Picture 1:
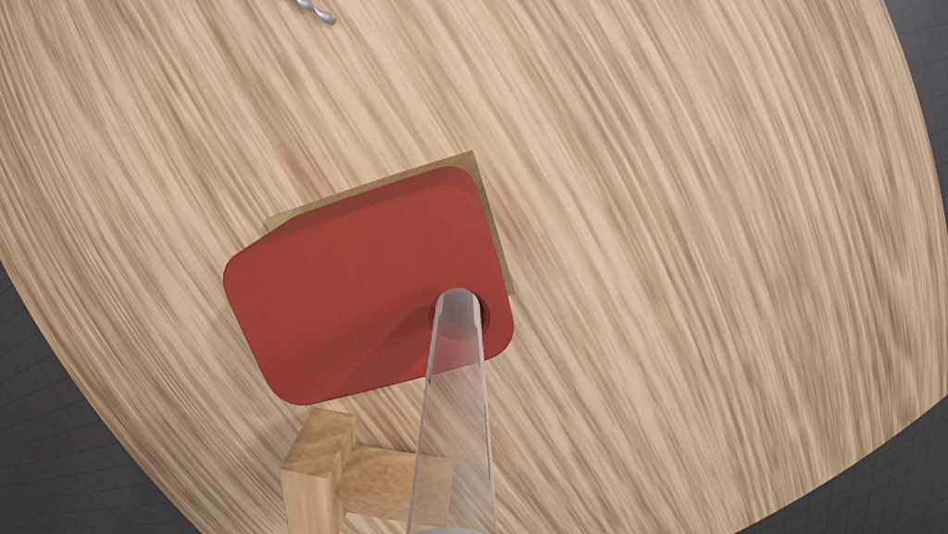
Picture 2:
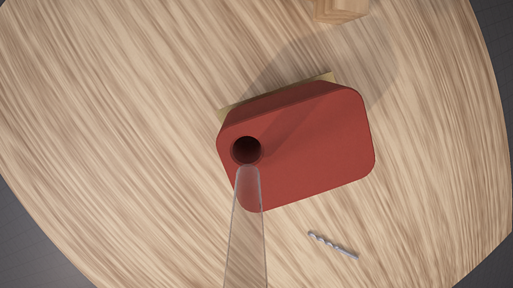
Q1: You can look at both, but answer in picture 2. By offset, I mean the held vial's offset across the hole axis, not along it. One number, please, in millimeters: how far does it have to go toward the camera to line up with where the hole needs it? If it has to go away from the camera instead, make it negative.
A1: +7.6 mm
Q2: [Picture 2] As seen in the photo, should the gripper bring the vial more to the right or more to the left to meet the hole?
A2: It should bring it more to the left.
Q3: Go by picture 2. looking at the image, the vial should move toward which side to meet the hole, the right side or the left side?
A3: the left side
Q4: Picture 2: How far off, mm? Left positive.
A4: -0.8 mm
